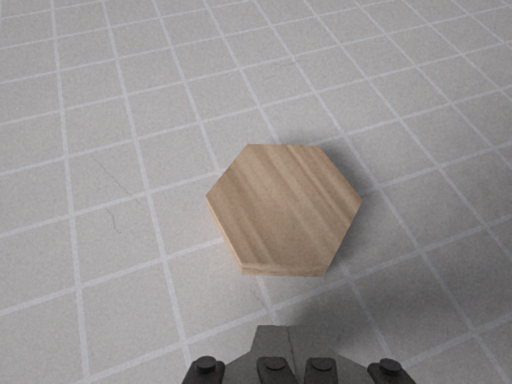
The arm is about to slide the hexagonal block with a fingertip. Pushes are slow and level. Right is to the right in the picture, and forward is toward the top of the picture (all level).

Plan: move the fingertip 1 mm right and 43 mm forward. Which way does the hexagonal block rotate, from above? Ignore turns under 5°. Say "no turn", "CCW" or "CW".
no turn
